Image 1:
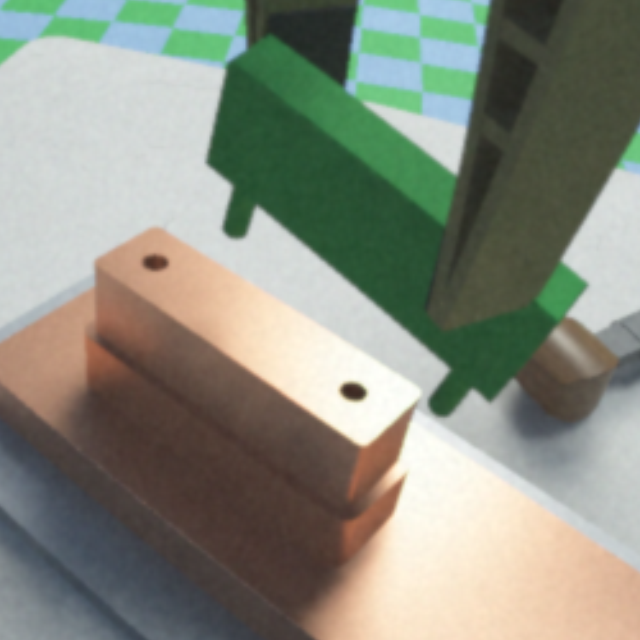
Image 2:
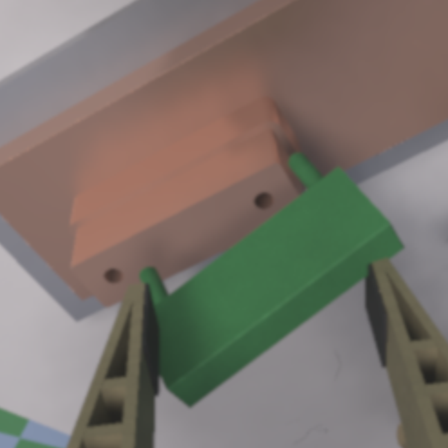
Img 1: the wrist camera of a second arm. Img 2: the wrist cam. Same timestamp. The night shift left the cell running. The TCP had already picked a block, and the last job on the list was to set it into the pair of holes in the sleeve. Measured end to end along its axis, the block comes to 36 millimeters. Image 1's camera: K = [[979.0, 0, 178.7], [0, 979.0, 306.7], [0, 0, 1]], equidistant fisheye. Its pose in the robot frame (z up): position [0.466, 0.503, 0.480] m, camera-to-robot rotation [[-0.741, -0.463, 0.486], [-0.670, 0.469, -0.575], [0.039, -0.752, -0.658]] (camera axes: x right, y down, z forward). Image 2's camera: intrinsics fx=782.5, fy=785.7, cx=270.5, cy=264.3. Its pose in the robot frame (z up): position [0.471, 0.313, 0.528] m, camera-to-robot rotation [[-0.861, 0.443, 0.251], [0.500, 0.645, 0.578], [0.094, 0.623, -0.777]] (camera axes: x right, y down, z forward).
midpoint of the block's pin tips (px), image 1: (335, 316)
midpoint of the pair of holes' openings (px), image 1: (248, 323)
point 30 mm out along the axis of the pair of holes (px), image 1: (266, 164)
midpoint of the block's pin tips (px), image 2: (221, 216)
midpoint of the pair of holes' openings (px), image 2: (187, 239)
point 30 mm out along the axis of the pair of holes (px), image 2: (188, 325)
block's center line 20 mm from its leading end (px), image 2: (255, 268)
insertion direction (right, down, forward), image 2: [-0.09, -0.62, 0.78]
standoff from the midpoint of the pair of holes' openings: 6 mm
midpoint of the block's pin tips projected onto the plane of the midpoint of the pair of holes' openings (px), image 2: (220, 201)
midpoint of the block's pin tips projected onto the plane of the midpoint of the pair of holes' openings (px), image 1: (329, 345)

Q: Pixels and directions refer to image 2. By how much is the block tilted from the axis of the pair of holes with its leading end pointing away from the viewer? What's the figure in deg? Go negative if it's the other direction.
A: 0

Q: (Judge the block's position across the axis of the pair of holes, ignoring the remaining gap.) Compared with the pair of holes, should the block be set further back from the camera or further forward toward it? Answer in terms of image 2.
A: Further back

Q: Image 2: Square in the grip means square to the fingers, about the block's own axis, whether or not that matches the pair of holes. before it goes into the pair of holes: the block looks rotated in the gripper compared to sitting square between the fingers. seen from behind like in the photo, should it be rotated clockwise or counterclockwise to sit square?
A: clockwise

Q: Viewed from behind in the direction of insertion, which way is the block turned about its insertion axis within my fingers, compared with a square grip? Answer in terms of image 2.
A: Anticlockwise

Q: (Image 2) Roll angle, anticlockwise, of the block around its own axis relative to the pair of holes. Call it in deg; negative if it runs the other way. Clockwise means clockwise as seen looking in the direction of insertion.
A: 2

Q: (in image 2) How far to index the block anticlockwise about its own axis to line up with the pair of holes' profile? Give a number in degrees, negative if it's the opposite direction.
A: -2

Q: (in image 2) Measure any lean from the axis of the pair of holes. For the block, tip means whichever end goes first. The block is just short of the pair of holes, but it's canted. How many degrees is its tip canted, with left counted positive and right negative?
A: +18°

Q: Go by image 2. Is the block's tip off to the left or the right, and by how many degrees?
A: The left, 18°
